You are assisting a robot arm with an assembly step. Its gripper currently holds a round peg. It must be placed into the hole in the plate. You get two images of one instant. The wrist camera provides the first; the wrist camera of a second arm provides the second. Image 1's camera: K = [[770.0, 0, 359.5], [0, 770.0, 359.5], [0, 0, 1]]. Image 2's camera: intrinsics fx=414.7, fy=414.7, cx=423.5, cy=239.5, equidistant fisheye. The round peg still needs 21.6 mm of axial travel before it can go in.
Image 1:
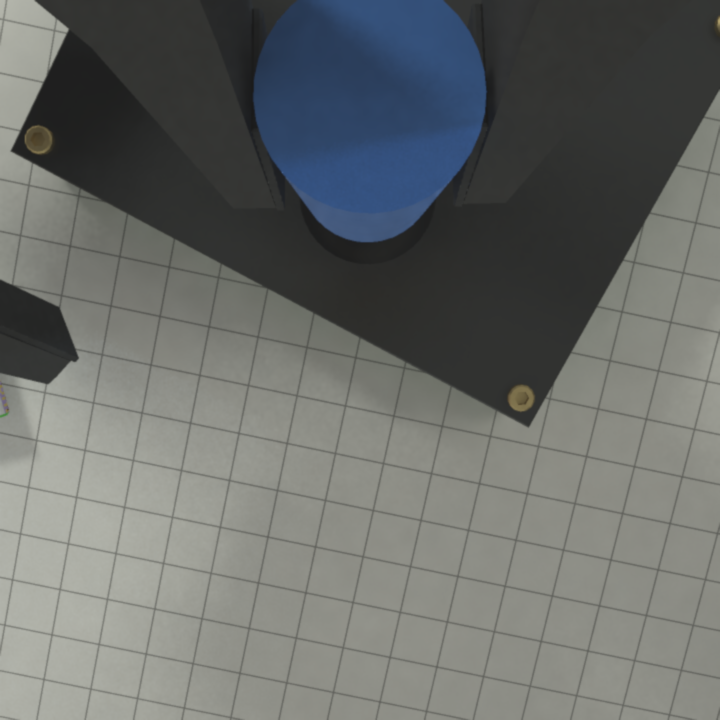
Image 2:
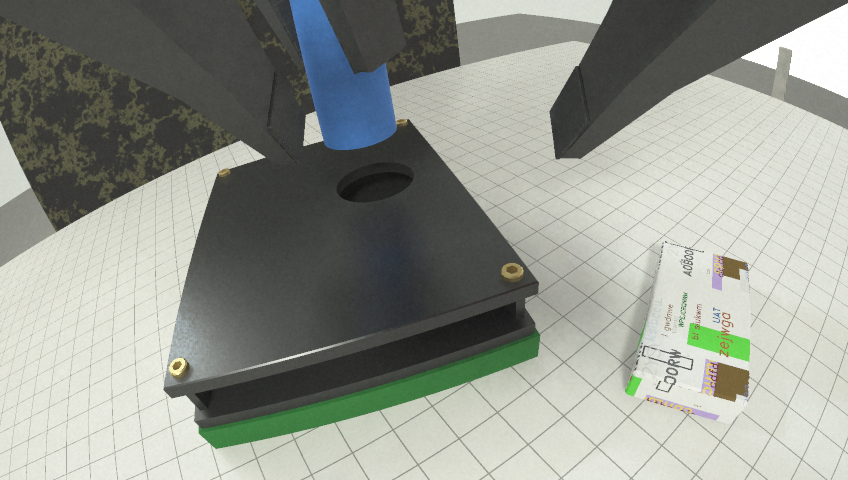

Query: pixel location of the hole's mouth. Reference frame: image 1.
[367, 195]
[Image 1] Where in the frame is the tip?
[367, 173]
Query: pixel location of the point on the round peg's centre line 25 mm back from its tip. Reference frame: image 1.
[368, 152]
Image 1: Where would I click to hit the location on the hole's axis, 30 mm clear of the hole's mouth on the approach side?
[368, 177]
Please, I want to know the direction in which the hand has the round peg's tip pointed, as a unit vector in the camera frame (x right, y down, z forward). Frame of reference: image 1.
[0.01, -0.10, 1.00]
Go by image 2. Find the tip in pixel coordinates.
[360, 133]
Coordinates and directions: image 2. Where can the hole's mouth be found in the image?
[374, 180]
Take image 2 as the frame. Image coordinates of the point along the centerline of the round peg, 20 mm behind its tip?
[349, 83]
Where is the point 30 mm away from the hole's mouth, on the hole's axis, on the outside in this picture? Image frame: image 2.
[359, 111]
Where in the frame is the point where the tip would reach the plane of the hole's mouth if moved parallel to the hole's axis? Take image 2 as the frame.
[371, 183]
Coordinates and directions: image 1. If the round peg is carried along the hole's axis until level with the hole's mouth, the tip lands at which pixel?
[367, 186]
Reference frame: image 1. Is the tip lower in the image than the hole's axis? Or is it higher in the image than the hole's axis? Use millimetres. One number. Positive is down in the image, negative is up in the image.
-2.0
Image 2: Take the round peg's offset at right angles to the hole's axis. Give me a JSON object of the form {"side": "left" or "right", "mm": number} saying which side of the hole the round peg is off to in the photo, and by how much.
{"side": "left", "mm": 1.6}
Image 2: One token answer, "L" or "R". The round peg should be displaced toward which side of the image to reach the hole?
R
